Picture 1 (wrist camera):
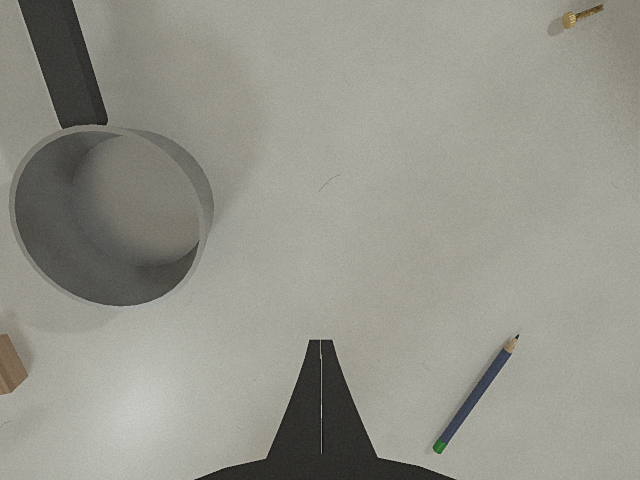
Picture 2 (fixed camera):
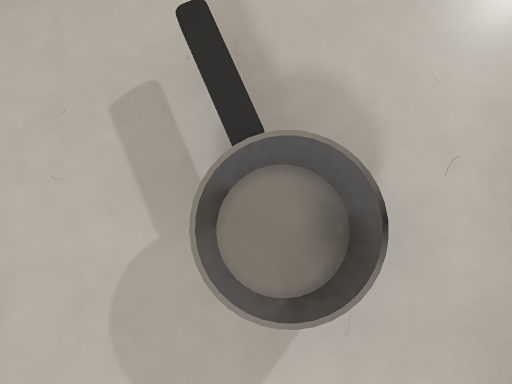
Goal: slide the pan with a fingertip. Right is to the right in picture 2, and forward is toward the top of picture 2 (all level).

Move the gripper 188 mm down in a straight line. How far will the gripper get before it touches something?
About 171 mm
